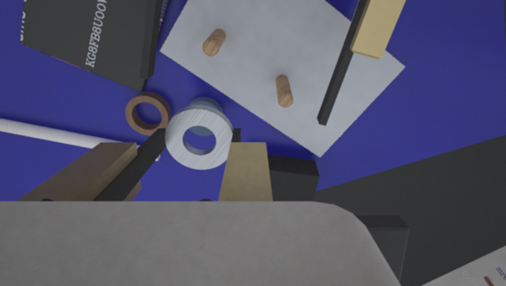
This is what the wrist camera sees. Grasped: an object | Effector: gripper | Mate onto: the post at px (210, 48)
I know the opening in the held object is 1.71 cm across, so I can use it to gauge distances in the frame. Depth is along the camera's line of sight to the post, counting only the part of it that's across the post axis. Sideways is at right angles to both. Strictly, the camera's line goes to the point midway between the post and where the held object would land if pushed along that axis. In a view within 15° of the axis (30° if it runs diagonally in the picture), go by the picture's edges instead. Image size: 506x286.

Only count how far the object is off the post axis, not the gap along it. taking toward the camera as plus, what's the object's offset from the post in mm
-42.1 mm
